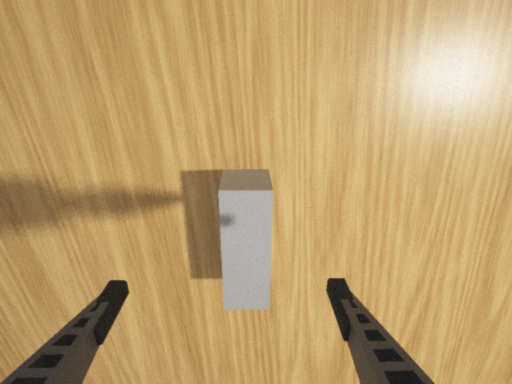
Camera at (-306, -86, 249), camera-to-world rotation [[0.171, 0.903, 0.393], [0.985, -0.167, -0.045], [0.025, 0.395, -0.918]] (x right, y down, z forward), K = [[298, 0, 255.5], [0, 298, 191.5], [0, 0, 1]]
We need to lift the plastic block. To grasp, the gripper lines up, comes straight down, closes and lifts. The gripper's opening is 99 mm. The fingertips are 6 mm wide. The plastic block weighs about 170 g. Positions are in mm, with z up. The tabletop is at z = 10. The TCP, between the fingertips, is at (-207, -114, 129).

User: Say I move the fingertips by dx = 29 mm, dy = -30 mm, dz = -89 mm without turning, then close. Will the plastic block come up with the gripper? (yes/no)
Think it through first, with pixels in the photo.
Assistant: Open fingertips: (144, 245) and (266, 244)
Their height above the table: 30 mm
Way in: a finger hits the plastic block at (267, 258).
Answer: no
